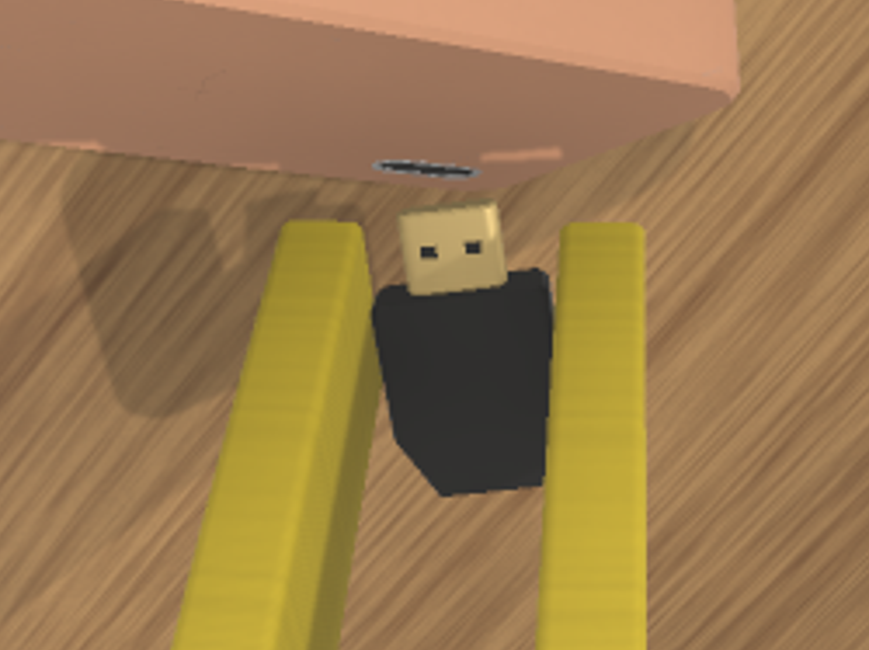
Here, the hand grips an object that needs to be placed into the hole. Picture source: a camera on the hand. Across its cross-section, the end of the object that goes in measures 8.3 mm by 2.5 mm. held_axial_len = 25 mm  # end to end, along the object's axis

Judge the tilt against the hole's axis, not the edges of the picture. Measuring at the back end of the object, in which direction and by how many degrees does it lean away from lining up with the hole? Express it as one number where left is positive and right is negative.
-7.8°
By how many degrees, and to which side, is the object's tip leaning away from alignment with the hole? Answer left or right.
7.8 degrees, left
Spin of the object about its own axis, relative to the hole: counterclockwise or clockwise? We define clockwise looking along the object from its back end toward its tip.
Counterclockwise
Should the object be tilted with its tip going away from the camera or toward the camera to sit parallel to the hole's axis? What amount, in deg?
Away, 27.9°
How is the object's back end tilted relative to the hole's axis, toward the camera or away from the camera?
Away
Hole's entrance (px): (427, 169)
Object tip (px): (445, 206)
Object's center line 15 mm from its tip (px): (473, 375)
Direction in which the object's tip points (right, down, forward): [-0.12, -0.96, -0.24]
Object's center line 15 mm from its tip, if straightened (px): (450, 391)
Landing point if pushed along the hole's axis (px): (445, 161)
